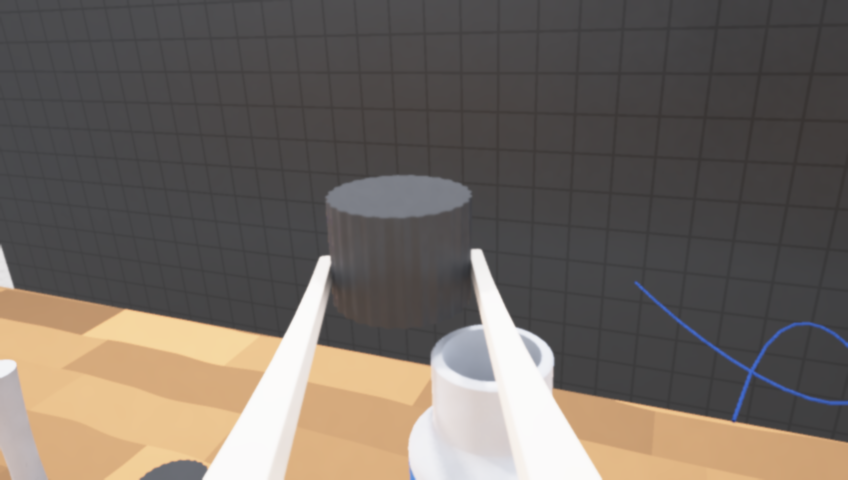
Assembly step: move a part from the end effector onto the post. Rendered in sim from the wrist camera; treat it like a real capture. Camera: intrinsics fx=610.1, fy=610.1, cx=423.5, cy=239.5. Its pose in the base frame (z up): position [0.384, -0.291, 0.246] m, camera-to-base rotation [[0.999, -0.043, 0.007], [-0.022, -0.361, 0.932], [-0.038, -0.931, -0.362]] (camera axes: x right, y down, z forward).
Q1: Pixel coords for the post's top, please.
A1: [491, 353]
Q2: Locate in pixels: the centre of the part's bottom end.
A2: [402, 295]
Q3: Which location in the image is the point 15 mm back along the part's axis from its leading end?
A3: [400, 244]
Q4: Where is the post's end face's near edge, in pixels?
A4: [497, 387]
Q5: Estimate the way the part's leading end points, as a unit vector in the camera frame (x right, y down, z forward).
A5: [0.02, 0.93, 0.36]
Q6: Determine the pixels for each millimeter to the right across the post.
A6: 3.9
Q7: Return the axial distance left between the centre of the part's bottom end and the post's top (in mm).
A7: 9
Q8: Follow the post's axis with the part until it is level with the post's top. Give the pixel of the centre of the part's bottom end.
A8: [403, 323]
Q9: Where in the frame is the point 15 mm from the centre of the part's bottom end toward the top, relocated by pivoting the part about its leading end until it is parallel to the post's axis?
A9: [399, 244]
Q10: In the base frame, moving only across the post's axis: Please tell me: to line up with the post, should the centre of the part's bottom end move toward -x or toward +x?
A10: +x
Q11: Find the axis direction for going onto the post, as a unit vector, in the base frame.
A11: [0.00, 0.00, -1.00]
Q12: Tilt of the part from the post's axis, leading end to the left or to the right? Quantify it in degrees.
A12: 1° left
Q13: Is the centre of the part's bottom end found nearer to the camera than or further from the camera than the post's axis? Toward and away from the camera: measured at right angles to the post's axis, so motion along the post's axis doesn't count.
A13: further
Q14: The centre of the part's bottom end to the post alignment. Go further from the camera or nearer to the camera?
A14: nearer
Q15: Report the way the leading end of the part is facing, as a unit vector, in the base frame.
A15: [-0.02, 0.00, -1.00]
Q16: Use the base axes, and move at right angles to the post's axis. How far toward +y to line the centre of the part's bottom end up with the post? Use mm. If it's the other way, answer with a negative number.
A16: -18
